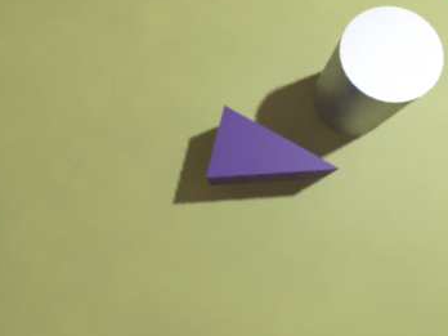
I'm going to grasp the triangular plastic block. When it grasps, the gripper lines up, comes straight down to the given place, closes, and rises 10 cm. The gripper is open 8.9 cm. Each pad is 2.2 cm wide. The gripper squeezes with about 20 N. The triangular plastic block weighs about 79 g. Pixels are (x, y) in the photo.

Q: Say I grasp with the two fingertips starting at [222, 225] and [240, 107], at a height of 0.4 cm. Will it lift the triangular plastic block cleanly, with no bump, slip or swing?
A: Yes
